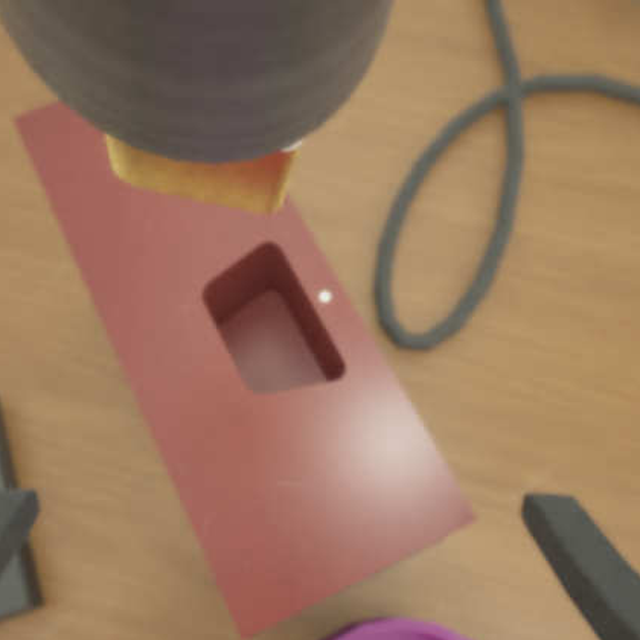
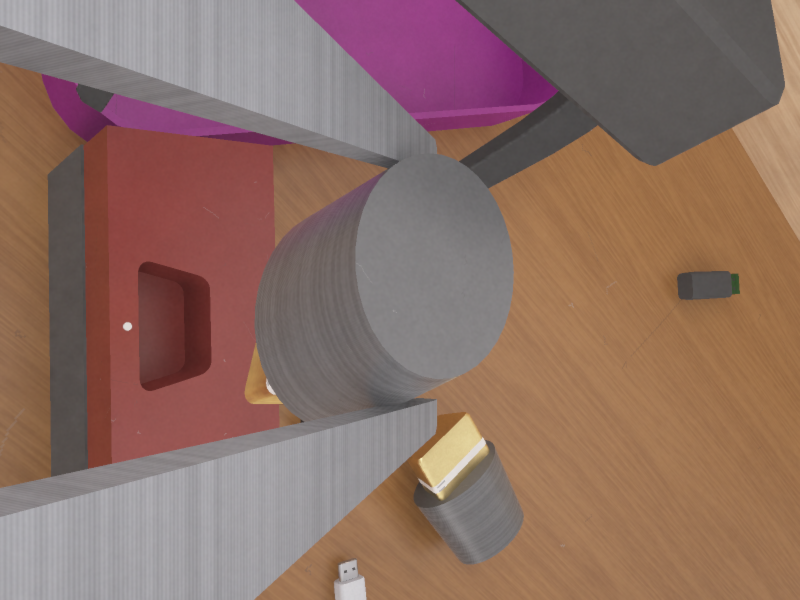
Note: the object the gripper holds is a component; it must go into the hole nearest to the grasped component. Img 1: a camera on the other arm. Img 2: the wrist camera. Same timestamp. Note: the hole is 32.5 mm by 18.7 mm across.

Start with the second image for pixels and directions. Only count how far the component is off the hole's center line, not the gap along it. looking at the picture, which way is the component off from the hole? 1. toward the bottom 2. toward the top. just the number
1
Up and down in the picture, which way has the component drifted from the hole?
Down
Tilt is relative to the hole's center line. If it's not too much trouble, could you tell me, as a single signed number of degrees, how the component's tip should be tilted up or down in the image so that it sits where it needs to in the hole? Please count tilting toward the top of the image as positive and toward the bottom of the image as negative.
+12°
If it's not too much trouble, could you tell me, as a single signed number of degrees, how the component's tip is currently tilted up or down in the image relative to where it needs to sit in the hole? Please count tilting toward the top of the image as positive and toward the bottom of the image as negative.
-12°
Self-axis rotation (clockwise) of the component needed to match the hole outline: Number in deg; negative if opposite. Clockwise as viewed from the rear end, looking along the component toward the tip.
-19
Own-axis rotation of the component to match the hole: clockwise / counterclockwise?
counterclockwise
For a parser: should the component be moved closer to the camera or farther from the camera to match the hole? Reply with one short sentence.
It should be moved closer to the camera.
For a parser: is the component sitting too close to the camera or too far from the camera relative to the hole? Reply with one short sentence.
It is too far from the camera.
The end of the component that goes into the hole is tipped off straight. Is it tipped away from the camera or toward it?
away
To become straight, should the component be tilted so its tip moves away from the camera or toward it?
It should be tilted so its tip moves toward the camera.
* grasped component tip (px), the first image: [189, 85]
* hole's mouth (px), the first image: [268, 322]
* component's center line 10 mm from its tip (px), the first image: [190, 12]
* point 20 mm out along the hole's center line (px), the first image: [265, 266]
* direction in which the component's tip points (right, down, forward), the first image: [-0.15, 0.15, 0.98]
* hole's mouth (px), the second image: [175, 325]
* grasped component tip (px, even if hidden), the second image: [297, 338]
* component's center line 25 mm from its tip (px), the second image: [352, 308]
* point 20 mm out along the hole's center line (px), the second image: [204, 323]
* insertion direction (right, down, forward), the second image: [-0.57, 0.05, 0.82]
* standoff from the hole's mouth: 54.9 mm
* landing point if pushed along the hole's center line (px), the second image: [199, 341]
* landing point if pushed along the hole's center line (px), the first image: [229, 317]
